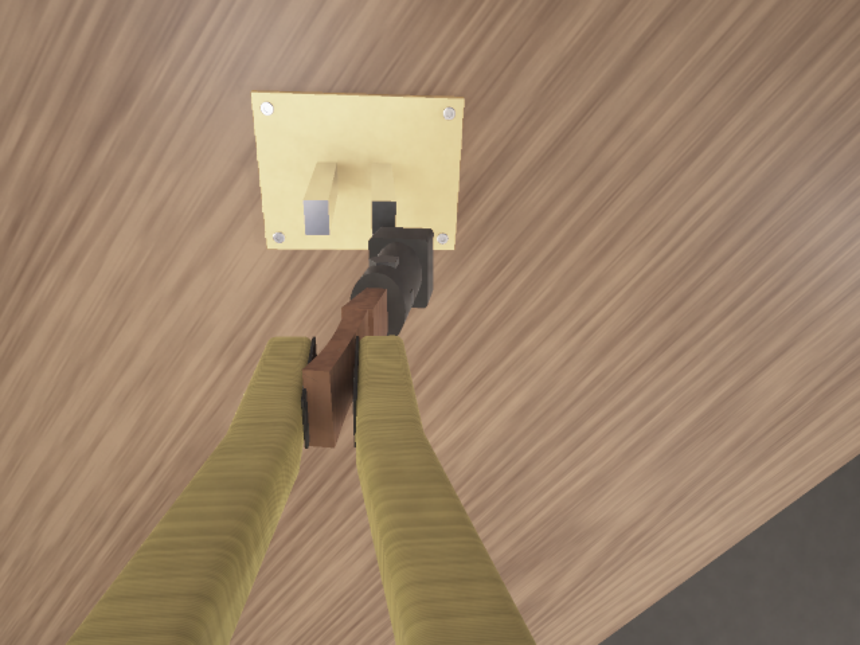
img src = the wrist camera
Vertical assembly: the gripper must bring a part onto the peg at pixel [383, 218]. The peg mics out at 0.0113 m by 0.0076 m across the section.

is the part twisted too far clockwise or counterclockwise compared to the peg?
counterclockwise

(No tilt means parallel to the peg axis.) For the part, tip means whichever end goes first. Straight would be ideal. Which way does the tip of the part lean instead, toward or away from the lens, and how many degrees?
Away from the lens, 7.2°

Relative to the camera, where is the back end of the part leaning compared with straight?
Toward the camera

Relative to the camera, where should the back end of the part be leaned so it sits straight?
Away from the camera

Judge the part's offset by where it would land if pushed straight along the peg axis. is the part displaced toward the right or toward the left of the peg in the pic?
toward the right

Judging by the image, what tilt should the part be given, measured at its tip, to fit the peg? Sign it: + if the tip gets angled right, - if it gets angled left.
-11.8°

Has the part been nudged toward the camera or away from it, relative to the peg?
Away from it
